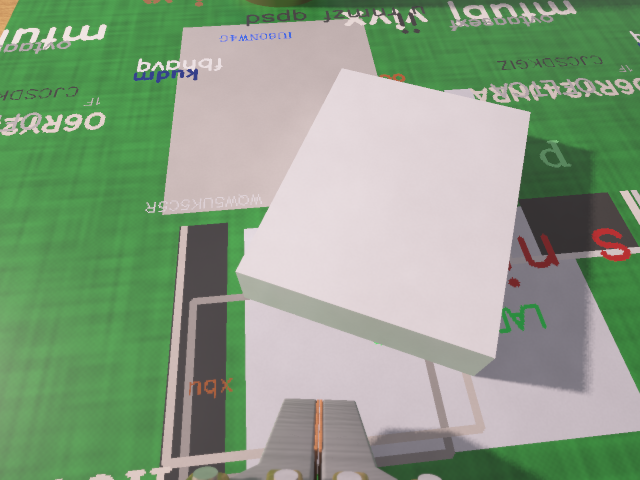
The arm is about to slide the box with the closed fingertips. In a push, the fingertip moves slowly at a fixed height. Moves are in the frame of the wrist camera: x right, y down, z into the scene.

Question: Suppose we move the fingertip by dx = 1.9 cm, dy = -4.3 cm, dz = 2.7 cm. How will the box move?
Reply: It slides along with almost no turn.

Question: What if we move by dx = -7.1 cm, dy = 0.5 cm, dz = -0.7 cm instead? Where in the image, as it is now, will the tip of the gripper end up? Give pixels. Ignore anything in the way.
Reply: [68, 455]

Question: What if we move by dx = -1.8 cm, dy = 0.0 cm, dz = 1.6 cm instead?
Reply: [266, 409]

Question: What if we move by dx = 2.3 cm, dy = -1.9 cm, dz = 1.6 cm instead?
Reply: [387, 350]
